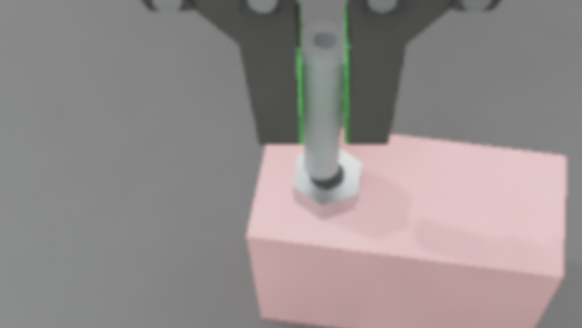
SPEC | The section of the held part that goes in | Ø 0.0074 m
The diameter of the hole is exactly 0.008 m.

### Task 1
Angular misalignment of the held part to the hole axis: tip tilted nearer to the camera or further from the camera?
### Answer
nearer
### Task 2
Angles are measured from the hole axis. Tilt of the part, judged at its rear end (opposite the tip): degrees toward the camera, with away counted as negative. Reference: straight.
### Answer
-8°
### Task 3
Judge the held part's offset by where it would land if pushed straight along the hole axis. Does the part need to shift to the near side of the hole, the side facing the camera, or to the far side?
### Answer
far
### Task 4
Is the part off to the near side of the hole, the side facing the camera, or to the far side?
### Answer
near
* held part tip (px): (321, 165)
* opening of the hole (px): (327, 174)
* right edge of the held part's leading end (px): (338, 165)
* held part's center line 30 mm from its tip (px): (324, 54)
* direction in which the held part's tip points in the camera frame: [-0.04, 0.57, 0.82]
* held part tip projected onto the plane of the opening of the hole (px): (321, 182)
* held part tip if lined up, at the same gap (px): (327, 156)
